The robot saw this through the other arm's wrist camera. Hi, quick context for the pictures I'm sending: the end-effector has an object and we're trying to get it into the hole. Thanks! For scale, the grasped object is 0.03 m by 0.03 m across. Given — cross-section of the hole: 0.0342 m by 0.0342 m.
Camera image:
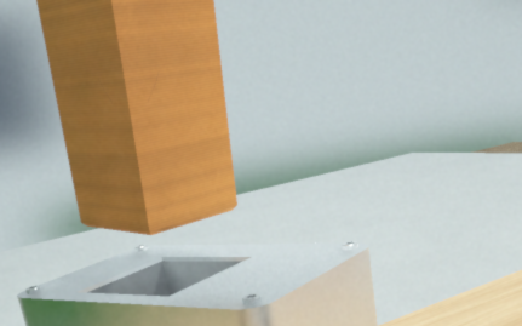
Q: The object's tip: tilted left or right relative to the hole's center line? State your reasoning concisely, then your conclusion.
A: Tip at (159, 218)
50 mm back along its center line: (127, 13)
If it were straight, that would be at (116, 16)
The difference has a component of 10.7 px right
At about 4.12 px/mm, that's 10.7 / 4.12 = 2.6 mm
Its back end leans asin(2.6 / 50) = 3° that way, so its tip points left
So: left
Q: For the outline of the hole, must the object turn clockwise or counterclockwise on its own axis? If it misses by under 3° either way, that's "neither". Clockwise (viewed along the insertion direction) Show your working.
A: Across its tip, its midline runs from (118, 230) to (197, 207)
Matched to the hole, that would run from (123, 231) to (192, 206)
So it's rolled about 9° clockwise
So: counterclockwise
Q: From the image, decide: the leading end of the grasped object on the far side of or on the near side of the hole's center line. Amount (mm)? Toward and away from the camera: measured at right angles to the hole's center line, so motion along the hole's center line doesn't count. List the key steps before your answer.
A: Tip at (159, 218), hole at (164, 274)
Gap along the axis ≈ 16.8 mm
Pushed straight in, it lands at (172, 278)
Its miss has a component of 5.7 px to the near side
Scale that way ≈ 0.8 px/mm
Offset = 5.7 / 0.8 = 7.1 mm
So: 7.1 mm to the near side
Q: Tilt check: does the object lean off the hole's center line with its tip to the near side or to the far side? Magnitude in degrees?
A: 3° to the far side
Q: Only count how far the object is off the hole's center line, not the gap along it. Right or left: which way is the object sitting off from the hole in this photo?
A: right
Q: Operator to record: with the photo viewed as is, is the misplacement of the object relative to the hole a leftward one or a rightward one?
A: Rightward
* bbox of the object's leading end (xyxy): [88, 204, 231, 235]
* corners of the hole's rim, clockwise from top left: (80, 291), (161, 257), (247, 257), (168, 295)
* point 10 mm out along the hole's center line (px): (157, 240)
